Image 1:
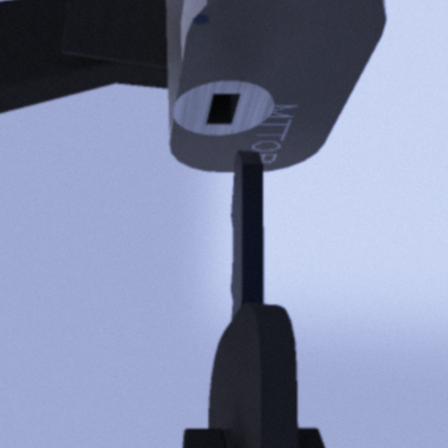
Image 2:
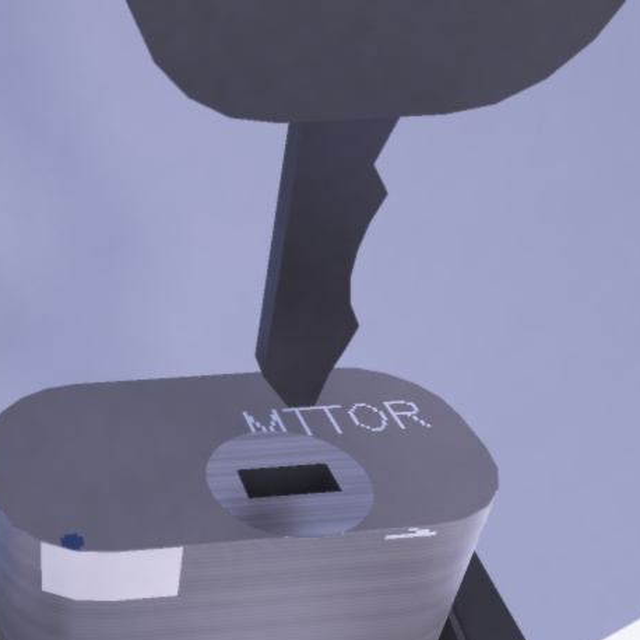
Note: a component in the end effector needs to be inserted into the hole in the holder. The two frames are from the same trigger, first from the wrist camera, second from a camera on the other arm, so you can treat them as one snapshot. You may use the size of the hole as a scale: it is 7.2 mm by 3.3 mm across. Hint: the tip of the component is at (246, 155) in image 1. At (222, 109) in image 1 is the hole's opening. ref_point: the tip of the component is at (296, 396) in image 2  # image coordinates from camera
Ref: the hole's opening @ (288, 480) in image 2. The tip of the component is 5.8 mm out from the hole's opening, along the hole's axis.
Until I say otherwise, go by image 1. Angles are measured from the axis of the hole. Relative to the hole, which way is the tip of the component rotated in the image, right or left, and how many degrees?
Right, 2 degrees
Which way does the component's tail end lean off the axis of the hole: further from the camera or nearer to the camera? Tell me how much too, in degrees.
2° nearer
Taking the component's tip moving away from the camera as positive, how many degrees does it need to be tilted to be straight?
-2°
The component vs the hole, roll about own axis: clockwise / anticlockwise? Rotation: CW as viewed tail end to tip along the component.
clockwise
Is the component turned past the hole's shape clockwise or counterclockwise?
clockwise
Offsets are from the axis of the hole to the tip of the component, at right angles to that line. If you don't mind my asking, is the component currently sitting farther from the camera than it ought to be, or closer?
farther
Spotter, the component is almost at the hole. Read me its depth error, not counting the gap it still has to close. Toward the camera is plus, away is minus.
-1.1 mm
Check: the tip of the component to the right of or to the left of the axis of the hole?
right
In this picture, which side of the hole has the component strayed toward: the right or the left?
It has strayed toward the right.
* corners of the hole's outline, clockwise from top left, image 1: (213, 93), (240, 93), (231, 124), (205, 124)
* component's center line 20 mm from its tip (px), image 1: (246, 309)
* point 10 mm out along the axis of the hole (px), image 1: (225, 183)
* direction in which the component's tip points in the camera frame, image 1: [0.05, -0.96, 0.26]
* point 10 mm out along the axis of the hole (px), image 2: (311, 370)
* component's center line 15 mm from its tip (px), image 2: (331, 210)
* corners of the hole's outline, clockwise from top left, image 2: (236, 470), (325, 463), (342, 491), (248, 499)
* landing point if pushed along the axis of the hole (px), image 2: (284, 457)
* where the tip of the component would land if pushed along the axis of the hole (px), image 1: (244, 112)
